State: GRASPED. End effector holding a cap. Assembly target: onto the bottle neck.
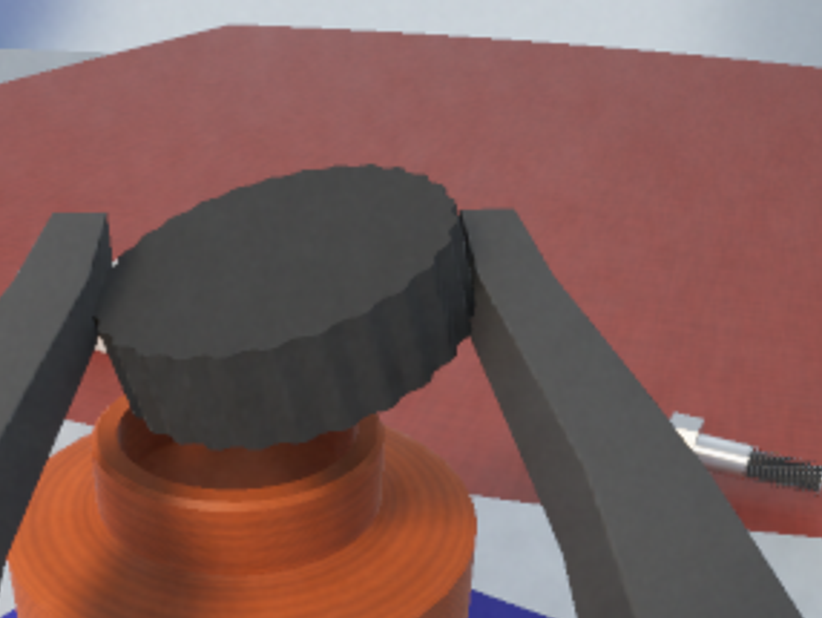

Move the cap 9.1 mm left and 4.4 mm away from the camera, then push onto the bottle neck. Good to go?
Not yet. Swing the cap's tail end 15 degrees right and 7 degrees away from the camera, pivoting on its leading end. Then make that move, and push it straight on.
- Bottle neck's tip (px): [237, 425]
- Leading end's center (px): [297, 333]
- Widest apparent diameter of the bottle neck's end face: 281 px
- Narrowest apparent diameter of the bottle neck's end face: 137 px
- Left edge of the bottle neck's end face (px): [97, 426]
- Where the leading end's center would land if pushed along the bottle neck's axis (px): [297, 438]
